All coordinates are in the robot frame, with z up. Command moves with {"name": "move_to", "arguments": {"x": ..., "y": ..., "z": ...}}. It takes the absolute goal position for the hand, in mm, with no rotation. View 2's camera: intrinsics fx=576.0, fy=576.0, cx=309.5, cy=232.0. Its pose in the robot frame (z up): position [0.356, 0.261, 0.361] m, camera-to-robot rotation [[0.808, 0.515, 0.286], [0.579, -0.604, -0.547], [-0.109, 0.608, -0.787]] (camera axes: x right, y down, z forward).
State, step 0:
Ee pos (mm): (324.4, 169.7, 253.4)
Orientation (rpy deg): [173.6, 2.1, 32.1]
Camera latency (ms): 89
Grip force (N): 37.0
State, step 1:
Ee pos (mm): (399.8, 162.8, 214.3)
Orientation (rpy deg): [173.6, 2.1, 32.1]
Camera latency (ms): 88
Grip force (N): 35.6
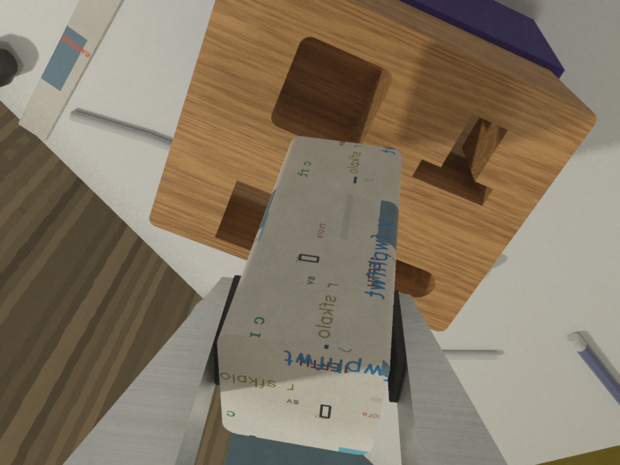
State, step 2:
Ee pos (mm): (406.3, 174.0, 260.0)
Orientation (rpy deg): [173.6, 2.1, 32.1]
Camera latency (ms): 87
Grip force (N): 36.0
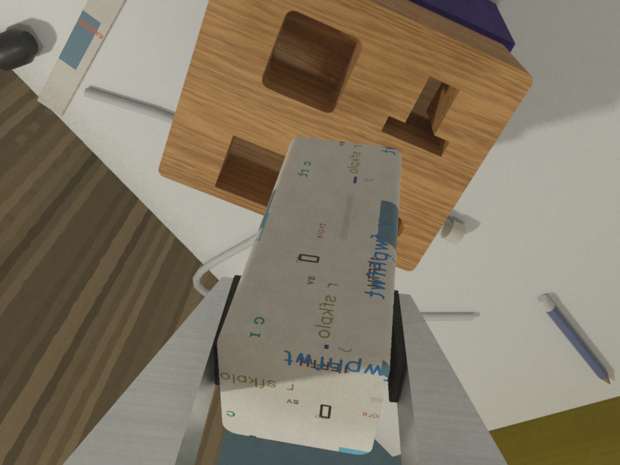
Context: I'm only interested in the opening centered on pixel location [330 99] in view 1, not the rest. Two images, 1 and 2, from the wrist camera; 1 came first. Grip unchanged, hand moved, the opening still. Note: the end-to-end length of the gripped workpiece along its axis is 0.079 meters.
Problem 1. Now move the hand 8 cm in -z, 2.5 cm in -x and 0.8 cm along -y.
{"name": "move_to", "arguments": {"x": 381.3, "y": 166.0, "z": 180.0}}

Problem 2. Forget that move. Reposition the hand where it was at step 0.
{"name": "move_to", "arguments": {"x": 324.4, "y": 169.7, "z": 253.4}}
